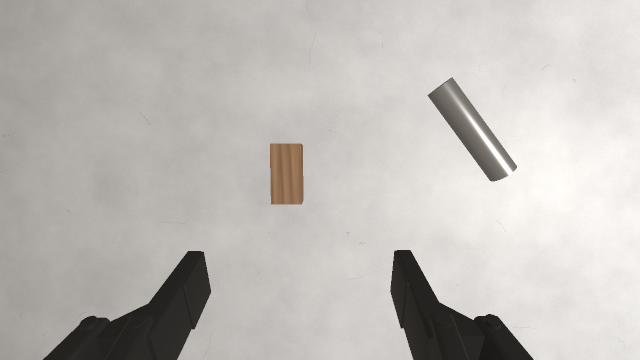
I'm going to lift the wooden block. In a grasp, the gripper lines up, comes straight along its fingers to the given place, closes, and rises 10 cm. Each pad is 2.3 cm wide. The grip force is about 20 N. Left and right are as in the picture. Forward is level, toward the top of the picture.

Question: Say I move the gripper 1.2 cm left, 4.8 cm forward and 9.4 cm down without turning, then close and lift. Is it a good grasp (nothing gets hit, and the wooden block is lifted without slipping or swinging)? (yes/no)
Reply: yes

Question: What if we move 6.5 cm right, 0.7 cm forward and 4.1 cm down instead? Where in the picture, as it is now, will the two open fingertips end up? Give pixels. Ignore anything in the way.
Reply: (346, 235) and (489, 234)

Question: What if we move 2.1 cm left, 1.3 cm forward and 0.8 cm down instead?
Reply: (167, 239) and (342, 238)

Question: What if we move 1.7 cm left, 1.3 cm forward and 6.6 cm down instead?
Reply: (218, 217) and (344, 216)

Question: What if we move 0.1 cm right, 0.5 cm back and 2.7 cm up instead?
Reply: (182, 310) and (410, 309)
